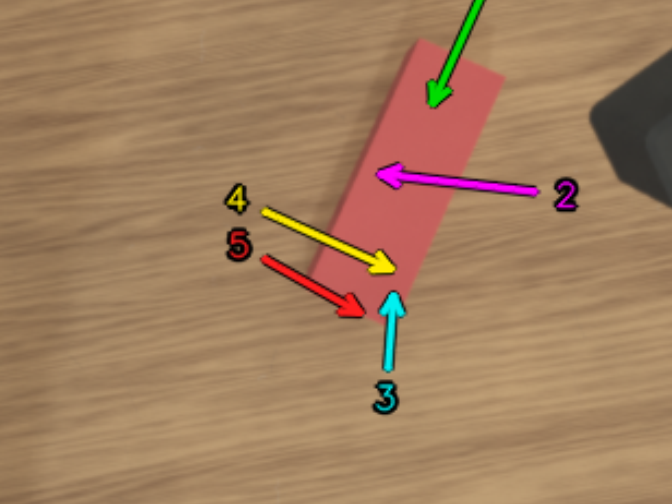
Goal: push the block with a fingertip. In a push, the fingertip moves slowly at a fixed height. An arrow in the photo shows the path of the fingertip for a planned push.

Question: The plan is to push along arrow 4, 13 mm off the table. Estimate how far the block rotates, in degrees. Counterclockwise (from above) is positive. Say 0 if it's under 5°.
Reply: 32
